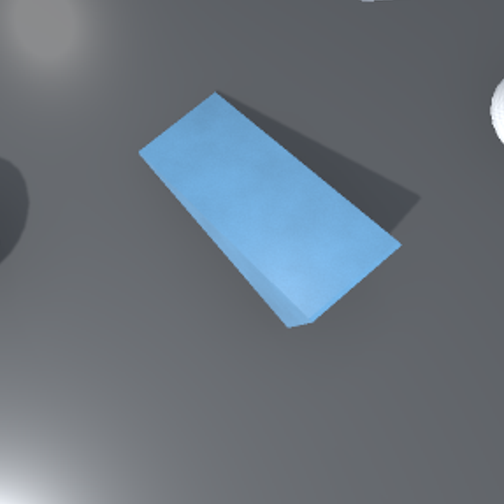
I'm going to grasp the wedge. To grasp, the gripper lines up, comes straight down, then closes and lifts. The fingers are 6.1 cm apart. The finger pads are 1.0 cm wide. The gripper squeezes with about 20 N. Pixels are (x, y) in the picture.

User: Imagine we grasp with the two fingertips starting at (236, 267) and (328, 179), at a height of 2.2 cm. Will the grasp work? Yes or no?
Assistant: Yes
